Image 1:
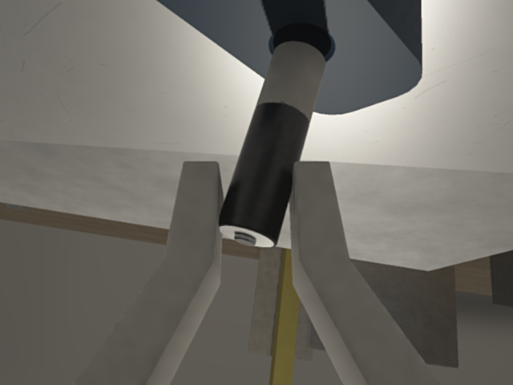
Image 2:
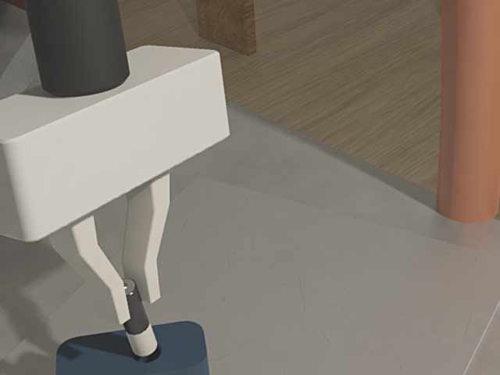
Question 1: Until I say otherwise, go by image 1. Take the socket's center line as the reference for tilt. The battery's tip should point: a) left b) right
a
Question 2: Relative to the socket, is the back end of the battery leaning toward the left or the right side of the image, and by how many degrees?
Toward the left side, 9 degrees
